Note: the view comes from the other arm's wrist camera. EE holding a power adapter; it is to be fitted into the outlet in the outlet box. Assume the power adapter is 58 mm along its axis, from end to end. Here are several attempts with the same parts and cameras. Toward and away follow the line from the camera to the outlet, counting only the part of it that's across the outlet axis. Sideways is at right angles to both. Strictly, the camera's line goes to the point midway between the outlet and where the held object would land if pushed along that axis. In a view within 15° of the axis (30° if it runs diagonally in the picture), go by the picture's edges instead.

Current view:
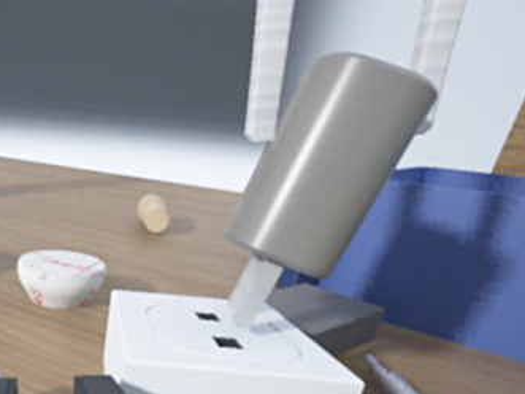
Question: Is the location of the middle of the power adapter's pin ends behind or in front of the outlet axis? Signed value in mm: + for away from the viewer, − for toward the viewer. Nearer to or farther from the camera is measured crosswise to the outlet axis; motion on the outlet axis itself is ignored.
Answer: 8.5
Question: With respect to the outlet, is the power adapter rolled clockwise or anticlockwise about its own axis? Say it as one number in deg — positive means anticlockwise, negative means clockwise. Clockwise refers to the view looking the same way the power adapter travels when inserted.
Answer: -12
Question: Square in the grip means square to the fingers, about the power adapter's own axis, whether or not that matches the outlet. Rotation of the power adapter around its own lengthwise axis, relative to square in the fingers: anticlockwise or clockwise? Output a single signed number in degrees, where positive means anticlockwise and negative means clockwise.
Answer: -12
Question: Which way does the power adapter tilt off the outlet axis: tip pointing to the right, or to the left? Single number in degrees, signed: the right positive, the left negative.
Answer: -15

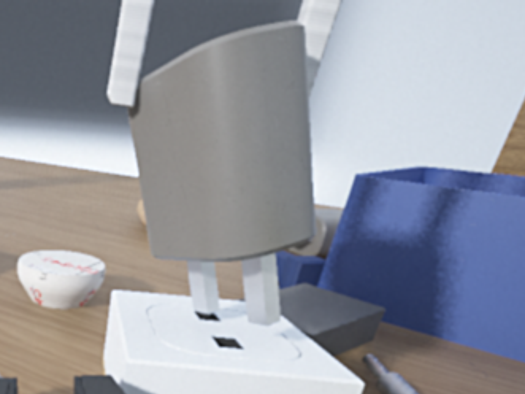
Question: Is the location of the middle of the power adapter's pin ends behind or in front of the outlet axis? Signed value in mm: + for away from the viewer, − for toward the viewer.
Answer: -1.4
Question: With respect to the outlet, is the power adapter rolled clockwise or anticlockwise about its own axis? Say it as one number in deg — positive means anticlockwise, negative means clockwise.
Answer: 24
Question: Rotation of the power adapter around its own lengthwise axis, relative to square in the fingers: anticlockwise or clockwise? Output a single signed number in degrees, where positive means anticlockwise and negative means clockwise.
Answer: 24
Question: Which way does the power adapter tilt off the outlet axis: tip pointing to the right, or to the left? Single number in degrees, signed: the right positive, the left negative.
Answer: 18

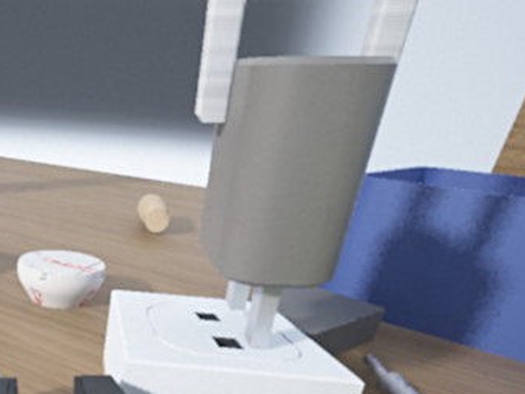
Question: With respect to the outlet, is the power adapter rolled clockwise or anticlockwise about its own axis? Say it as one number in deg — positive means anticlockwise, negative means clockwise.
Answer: -1
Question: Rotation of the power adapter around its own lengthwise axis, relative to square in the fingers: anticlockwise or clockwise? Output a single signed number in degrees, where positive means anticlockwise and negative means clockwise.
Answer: 0
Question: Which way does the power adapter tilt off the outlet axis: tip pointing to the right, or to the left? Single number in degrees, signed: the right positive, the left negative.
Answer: 1
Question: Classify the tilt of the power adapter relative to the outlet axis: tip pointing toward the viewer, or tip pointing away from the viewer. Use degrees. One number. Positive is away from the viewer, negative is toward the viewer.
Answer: 9

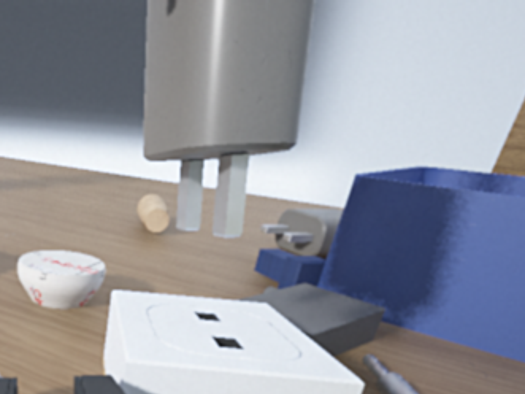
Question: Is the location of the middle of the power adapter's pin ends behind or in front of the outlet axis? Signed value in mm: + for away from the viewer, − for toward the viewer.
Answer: 0.7
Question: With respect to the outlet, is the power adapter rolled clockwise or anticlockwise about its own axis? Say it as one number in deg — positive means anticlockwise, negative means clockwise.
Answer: 12
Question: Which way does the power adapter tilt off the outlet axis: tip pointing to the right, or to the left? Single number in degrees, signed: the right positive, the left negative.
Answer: 7
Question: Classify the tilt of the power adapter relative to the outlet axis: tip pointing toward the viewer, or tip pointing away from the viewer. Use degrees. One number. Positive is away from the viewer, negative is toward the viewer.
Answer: -1

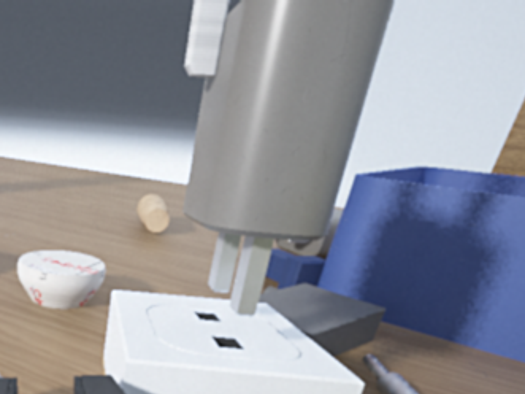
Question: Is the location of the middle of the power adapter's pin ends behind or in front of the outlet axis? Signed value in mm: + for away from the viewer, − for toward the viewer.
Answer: -6.2
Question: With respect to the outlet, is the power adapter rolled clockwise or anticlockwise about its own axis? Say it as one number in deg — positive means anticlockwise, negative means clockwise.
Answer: 0
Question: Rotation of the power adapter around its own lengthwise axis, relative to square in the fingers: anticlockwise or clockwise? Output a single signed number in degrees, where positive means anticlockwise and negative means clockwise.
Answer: 0
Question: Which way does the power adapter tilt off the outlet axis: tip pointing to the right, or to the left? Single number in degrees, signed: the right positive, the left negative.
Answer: 0
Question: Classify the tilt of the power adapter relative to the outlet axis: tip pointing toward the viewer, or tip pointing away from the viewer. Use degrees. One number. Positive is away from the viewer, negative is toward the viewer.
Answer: 0
